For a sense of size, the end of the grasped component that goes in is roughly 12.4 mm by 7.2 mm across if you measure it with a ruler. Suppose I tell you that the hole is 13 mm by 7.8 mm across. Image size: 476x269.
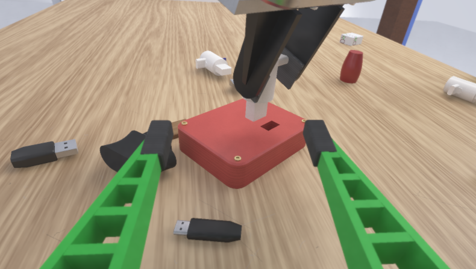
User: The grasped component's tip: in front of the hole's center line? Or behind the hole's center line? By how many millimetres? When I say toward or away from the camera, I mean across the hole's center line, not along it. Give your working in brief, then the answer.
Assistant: Tip at [255, 116], hole at [270, 125]
Gap along the axis ≈ 11.9 mm
Pushed straight in, it lands at [254, 132]
Its miss has a component of 8.6 px toward the viewer
Scale that way ≈ 0.75 px/mm
Offset = 8.6 / 0.75 = 11.5 mm
=> In front, 11.5 mm

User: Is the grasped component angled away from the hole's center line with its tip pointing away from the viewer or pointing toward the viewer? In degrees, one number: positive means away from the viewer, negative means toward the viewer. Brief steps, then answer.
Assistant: If it were straight, the grasped component would be seen about 61° from end-on
It's seen about 61° from end-on
Its upper end leans 61 - 61 = 0°
=> 0

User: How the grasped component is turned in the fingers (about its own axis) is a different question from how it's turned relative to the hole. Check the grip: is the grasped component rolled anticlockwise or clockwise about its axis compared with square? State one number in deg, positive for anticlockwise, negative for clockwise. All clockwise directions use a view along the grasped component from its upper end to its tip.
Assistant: 0

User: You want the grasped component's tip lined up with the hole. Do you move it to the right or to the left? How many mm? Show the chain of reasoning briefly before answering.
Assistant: Tip at [255, 116], hole at [270, 125]
Gap along the axis ≈ 11.9 mm
Pushed straight in, it lands at [254, 132]
Its miss has a component of 14.9 px to the left
Scale that way ≈ 1.45 px/mm
Offset = 14.9 / 1.45 = 10.3 mm
=> Right, 10.3 mm
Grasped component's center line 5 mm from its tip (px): [256, 110]
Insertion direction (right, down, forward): [-0.08, 0.82, 0.56]
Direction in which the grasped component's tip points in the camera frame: [-0.08, 0.82, 0.56]
